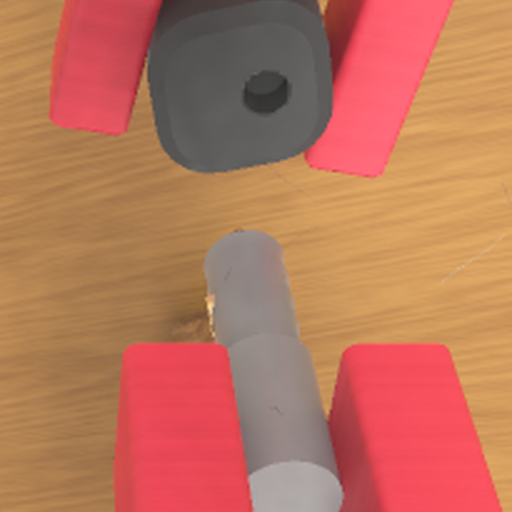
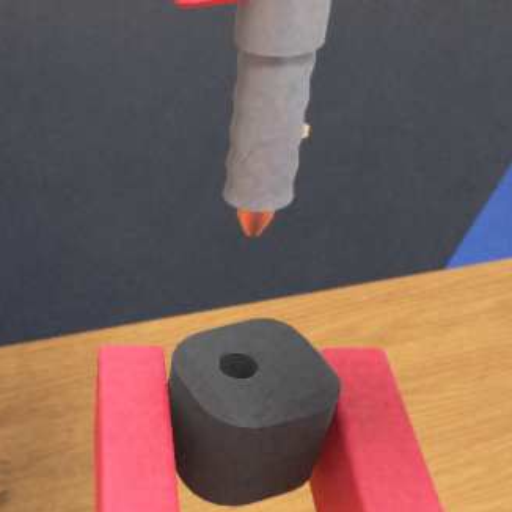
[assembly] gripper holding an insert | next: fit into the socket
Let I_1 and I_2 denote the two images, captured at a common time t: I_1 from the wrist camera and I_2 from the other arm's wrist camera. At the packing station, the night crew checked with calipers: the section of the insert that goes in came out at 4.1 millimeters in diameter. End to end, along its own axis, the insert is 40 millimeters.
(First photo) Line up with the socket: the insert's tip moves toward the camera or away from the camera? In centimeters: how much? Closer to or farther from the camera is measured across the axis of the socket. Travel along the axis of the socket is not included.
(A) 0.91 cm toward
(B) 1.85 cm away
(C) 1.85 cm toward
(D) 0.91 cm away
A

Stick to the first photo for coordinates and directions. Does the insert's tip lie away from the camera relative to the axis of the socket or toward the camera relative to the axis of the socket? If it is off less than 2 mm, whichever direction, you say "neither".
Away

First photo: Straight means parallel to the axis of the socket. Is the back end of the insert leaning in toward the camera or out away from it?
away

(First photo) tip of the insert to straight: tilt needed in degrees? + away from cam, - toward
+4°

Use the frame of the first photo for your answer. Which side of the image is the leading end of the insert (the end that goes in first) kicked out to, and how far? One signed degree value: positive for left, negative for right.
2°
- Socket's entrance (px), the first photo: (266, 93)
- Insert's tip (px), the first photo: (238, 235)
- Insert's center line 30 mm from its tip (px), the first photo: (273, 426)
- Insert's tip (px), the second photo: (252, 232)
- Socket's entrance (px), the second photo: (238, 364)
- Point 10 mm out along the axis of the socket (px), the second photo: (254, 298)
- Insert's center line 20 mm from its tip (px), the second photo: (275, 63)
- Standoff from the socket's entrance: 1.20 cm
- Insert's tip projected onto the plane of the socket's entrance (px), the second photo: (235, 312)
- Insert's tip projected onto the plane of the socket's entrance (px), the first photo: (232, 179)

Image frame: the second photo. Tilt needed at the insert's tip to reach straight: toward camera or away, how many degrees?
Away, 2°

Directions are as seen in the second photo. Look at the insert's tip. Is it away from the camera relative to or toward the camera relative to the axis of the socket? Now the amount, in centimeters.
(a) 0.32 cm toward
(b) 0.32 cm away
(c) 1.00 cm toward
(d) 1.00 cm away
d
